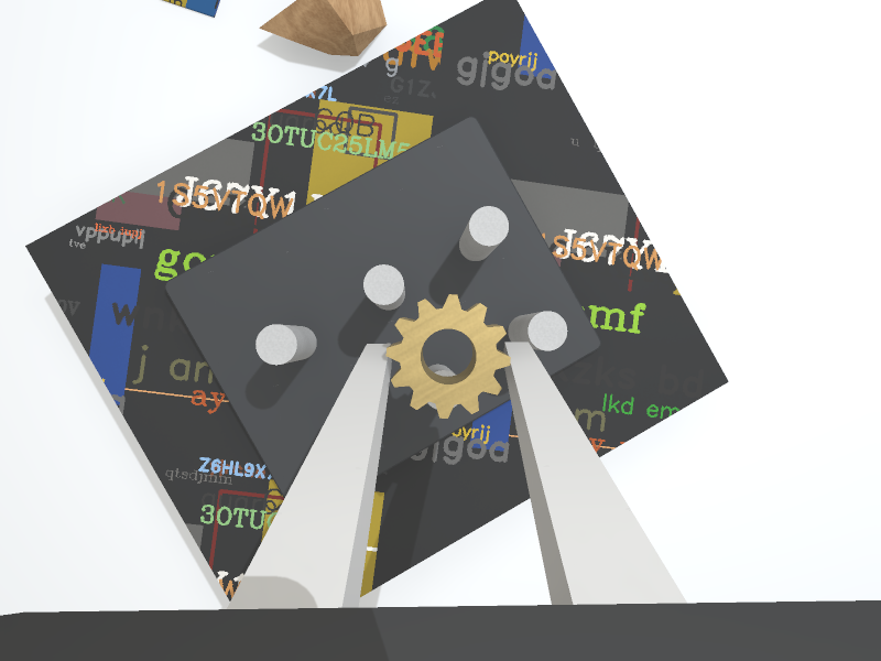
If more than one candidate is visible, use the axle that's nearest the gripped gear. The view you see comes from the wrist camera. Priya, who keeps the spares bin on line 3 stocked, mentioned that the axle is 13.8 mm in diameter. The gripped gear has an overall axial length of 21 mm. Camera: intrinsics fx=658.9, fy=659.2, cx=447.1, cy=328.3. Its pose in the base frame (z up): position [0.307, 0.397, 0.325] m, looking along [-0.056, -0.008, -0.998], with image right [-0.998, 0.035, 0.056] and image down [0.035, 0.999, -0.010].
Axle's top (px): (443, 390)
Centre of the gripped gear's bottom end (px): (447, 351)
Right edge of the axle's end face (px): (463, 390)
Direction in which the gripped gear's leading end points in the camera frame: [-0.01, -0.03, 1.00]
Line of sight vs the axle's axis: 6°
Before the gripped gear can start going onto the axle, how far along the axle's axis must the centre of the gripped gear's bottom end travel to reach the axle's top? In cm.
Unclear when looking along the axis: roughly 2.70 to 5.10 cm. A side view would help.
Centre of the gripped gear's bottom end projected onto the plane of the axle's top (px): (442, 349)
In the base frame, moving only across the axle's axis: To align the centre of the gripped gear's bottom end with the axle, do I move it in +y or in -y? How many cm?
+y, 1.40 cm
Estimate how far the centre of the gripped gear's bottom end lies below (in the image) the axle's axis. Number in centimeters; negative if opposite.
-1.40
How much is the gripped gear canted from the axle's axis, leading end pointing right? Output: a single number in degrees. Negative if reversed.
3
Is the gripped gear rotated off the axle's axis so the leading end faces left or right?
Right
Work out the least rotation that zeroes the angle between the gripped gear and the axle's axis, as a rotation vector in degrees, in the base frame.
[2, -3, 0]
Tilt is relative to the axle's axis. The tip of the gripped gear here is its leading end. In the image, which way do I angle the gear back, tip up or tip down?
Tip down
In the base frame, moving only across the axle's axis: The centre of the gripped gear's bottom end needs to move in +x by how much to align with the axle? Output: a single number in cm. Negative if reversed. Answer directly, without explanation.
0.02
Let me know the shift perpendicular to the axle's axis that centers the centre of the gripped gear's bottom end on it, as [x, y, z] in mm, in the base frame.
[0.2, 14.0, 0.0]
